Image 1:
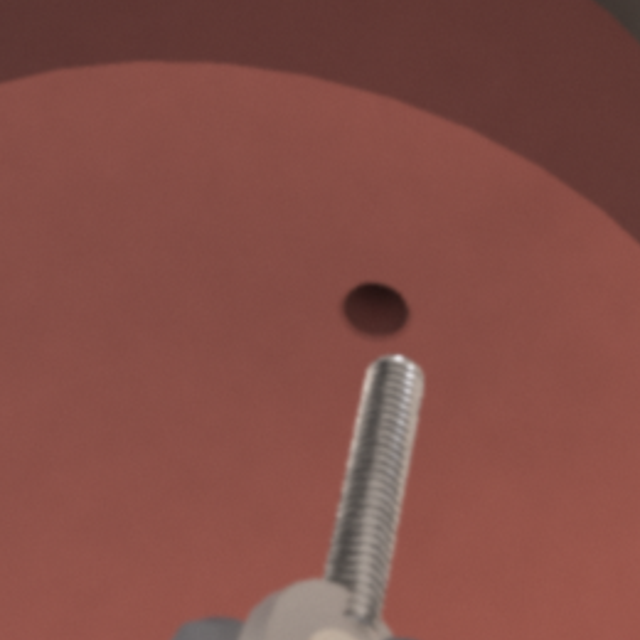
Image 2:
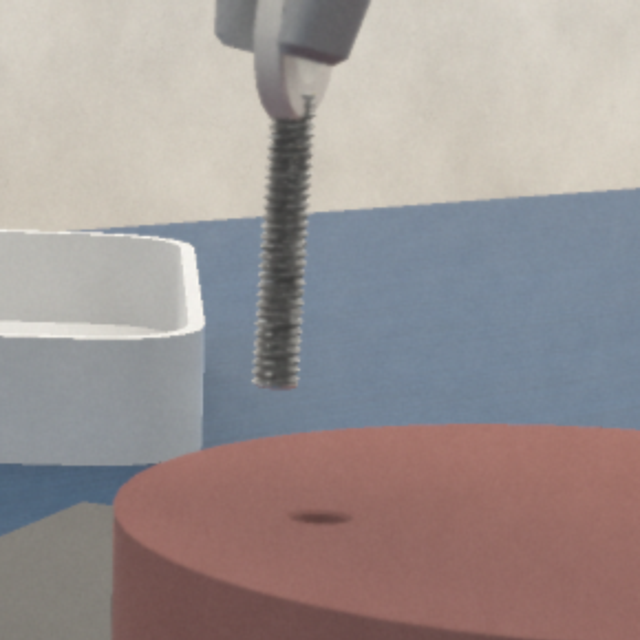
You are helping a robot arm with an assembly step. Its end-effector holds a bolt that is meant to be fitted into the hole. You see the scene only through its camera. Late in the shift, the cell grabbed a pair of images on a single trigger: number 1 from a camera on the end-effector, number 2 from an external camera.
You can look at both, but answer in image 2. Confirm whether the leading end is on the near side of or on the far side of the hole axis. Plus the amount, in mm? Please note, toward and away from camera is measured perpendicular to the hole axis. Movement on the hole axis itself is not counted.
0.6 mm to the far side
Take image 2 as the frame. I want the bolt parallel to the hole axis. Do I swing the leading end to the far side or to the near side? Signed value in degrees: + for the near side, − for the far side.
1
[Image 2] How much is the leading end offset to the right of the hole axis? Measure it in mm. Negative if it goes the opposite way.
-4.2
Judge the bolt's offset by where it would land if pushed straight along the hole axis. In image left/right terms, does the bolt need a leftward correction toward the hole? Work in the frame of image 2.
No
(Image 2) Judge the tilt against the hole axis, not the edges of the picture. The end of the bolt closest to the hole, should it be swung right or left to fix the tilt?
It should be swung right.
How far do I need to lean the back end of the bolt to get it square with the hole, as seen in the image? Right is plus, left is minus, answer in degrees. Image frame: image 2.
-2°
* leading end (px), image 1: (396, 375)
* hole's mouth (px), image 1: (375, 312)
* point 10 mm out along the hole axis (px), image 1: (360, 400)
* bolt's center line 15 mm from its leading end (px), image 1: (365, 531)
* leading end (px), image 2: (275, 385)
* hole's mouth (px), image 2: (320, 516)
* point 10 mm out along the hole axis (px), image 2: (324, 398)
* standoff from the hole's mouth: 10.8 mm
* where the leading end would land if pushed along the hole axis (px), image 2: (270, 513)
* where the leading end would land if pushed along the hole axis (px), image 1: (411, 279)
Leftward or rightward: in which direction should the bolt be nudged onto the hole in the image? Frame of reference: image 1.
Leftward
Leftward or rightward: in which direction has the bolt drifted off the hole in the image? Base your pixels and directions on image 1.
Rightward
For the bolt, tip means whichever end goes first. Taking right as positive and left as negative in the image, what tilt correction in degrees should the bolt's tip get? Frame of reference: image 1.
-2°
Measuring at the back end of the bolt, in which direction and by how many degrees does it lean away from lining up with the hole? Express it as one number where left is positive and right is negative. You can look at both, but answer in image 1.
+2°
